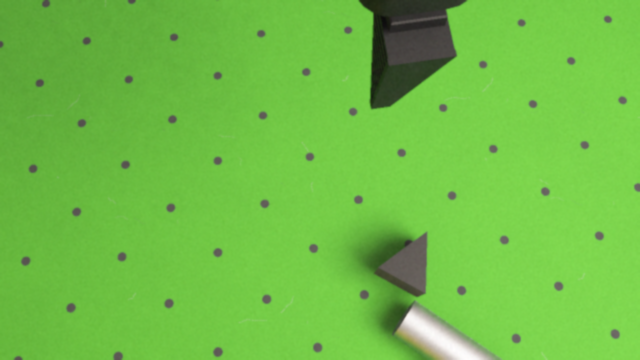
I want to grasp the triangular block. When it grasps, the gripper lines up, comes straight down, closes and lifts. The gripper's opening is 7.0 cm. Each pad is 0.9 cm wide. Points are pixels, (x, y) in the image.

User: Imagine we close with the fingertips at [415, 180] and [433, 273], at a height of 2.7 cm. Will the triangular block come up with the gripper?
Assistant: No.
